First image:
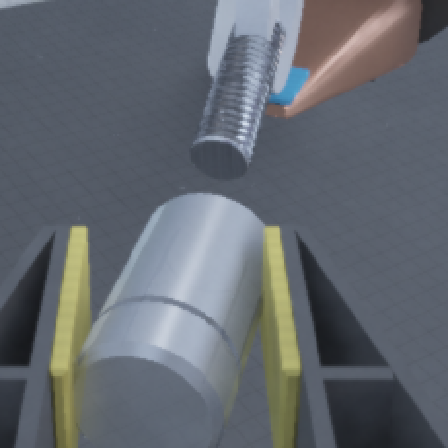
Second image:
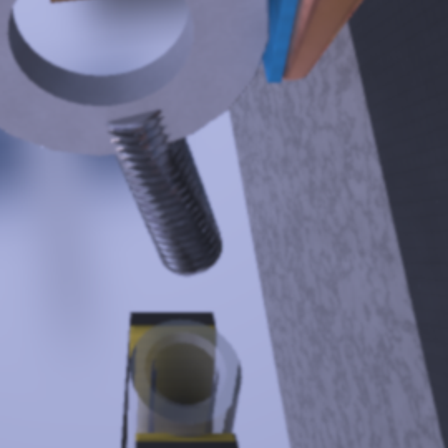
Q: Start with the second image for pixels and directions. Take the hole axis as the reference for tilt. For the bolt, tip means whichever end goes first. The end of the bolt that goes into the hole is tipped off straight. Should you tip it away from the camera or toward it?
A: toward
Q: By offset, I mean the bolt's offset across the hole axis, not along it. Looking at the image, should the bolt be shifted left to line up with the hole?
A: No
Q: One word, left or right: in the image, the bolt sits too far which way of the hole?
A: left
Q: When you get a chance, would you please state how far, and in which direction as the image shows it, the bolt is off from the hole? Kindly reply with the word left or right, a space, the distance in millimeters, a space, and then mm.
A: left 0.8 mm
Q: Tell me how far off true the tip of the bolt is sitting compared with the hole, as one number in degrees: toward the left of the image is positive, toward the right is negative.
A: -17°
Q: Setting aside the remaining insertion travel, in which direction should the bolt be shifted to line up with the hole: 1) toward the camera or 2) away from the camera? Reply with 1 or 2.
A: 1
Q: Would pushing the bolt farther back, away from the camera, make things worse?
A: Yes
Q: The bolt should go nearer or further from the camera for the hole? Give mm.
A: Nearer, 4.3 mm.
